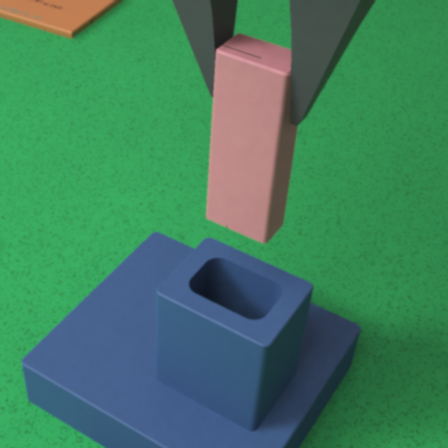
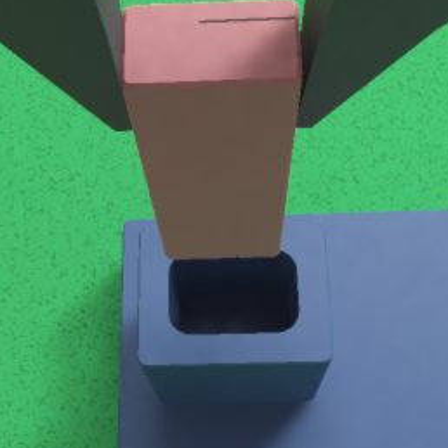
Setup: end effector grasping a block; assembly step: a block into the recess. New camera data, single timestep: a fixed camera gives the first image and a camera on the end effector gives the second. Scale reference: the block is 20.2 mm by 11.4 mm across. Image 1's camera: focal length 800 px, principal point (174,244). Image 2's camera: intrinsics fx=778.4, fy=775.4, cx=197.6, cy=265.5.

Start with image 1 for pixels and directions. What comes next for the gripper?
It's lined up and straight, so guide it straight in.
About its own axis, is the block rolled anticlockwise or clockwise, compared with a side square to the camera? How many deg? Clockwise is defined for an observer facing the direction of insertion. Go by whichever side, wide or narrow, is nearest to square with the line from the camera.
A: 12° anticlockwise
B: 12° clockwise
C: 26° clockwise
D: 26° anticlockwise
C
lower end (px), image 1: (244,221)
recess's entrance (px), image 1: (235,287)
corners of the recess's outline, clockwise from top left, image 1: (213,253), (288,287), (259,324), (182,287)
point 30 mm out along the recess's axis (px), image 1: (243,215)
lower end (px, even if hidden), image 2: (221,229)
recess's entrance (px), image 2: (233,291)
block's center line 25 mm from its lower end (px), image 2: (217,163)
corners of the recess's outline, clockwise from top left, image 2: (168,252), (295,248), (300,332), (168,335)
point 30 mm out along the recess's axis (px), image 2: (230,238)
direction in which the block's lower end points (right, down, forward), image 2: [0.05, 0.34, 0.94]
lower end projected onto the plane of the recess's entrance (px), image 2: (225,283)
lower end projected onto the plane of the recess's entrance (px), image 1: (236,293)
